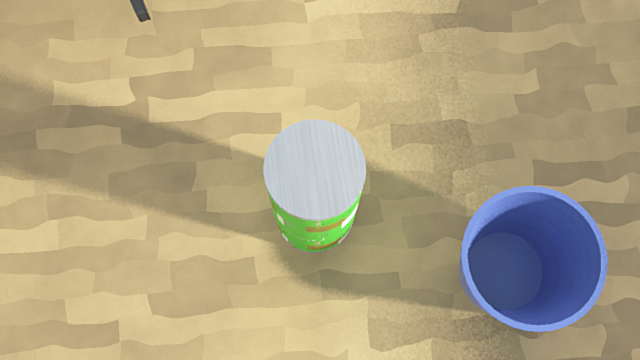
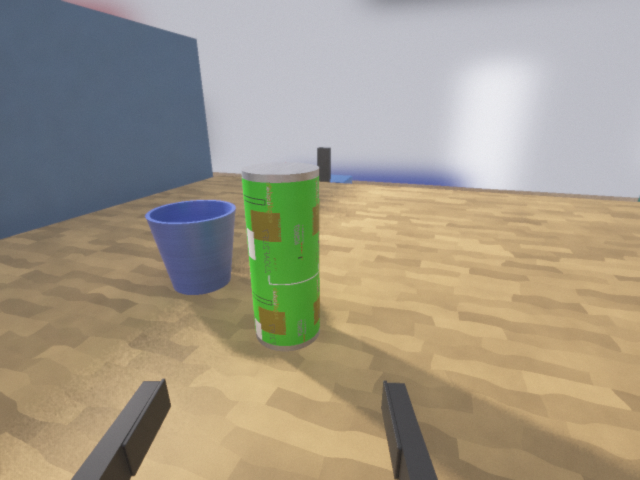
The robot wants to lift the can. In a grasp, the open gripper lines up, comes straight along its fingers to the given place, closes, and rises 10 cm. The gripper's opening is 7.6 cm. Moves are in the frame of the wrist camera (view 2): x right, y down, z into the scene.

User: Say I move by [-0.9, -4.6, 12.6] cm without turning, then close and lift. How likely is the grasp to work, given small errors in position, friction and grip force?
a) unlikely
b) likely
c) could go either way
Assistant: c

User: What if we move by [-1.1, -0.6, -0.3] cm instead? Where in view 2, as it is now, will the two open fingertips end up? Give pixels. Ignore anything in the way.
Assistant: [133, 378] and [352, 380]

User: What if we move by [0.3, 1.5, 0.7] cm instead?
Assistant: [185, 421] and [387, 423]
